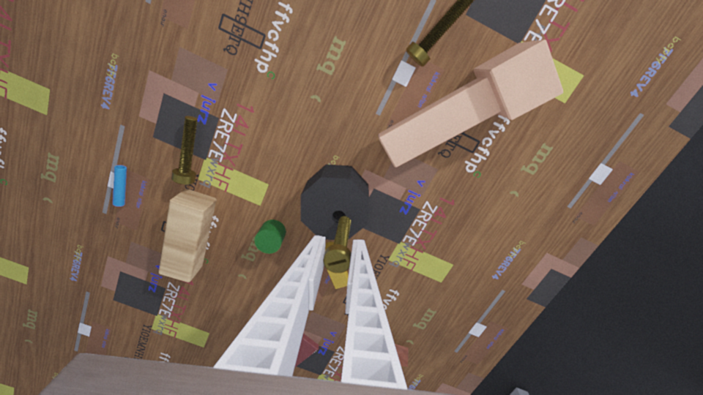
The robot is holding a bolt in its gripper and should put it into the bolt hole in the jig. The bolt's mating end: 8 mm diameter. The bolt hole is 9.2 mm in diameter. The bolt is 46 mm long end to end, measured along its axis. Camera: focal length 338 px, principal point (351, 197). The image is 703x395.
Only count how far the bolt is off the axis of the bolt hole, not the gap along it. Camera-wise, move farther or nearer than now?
Nearer
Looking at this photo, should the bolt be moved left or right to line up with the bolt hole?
It should be moved left.
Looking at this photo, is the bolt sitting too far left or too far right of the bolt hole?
It's sitting too far right.
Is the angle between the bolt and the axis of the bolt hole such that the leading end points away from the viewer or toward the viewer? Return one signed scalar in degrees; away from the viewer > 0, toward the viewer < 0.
-3
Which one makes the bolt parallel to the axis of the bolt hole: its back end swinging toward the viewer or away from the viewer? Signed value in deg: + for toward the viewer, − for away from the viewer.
+3
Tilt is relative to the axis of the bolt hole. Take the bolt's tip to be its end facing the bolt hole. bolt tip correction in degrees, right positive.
-2
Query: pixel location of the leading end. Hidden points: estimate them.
(344, 221)
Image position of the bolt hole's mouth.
(338, 216)
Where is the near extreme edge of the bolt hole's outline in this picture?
(339, 210)
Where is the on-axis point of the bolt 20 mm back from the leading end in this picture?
(341, 237)
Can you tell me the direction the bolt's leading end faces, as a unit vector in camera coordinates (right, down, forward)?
[0.08, -0.42, 0.91]
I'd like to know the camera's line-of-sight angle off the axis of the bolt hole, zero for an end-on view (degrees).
25
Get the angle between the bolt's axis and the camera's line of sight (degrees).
29
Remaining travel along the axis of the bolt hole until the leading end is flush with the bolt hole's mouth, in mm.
2.1 mm
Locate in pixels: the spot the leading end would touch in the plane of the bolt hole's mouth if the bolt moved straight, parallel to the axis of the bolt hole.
(345, 219)
